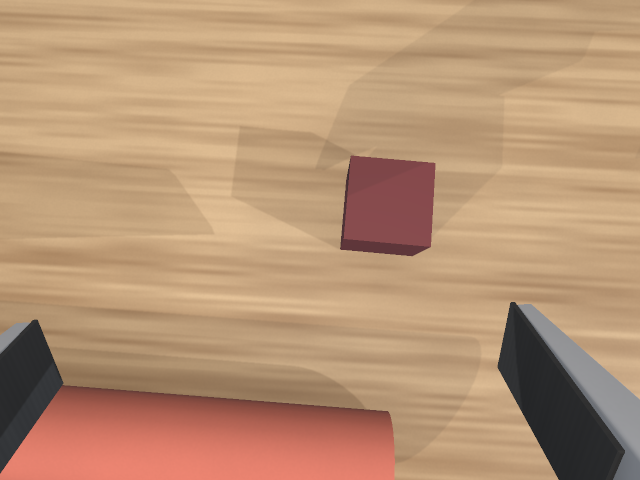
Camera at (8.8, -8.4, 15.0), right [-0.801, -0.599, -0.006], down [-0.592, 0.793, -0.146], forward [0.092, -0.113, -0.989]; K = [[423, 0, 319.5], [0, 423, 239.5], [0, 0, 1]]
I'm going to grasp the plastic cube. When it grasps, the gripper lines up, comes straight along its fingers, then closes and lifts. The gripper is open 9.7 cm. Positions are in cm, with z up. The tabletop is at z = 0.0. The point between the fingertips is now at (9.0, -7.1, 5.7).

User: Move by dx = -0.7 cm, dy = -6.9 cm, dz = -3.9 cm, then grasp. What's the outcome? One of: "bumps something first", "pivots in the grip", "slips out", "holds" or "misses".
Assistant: holds

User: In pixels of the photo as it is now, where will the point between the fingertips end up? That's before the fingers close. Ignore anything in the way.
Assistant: (438, 171)
